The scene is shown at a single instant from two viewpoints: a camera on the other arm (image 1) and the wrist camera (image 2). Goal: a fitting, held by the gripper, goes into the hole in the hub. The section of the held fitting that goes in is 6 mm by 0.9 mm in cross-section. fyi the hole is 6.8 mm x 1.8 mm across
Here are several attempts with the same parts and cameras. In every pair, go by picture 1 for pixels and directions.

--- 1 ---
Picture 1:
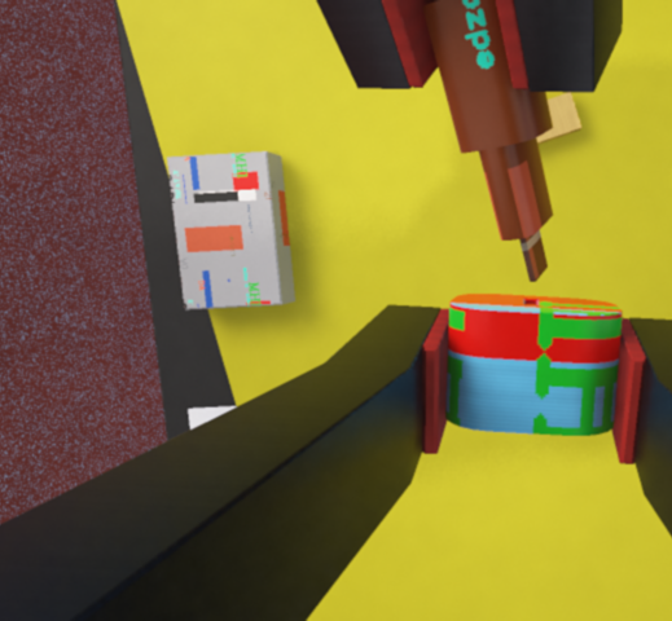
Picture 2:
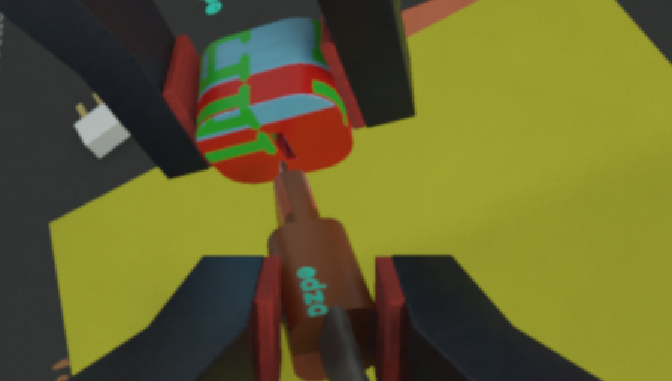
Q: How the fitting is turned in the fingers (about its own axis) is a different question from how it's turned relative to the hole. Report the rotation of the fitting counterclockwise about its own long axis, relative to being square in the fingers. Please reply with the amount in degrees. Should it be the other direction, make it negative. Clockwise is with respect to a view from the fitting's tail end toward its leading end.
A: 2

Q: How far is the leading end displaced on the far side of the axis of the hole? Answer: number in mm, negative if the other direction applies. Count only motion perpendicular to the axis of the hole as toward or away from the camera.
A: 2.3

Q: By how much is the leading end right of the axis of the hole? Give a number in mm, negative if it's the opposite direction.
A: 1.0

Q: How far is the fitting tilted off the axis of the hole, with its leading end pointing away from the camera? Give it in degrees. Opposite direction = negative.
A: 14

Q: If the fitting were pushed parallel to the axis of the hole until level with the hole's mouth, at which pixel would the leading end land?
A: (537, 300)

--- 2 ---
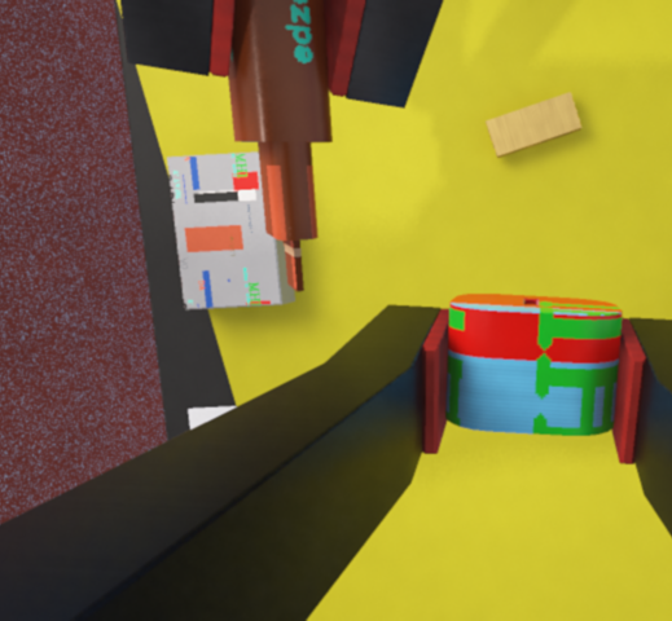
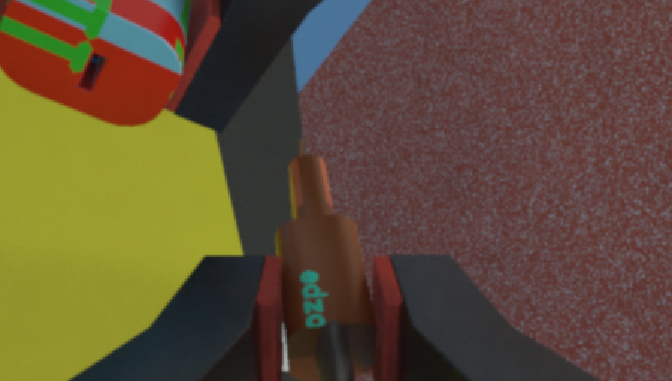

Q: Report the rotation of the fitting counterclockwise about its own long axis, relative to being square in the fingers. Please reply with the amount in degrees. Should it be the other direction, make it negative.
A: 0

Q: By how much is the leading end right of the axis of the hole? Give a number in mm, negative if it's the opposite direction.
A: -32.7

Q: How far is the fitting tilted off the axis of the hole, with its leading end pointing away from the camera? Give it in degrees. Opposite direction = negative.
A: 6

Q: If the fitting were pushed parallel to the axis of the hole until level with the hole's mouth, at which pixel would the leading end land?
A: (295, 290)
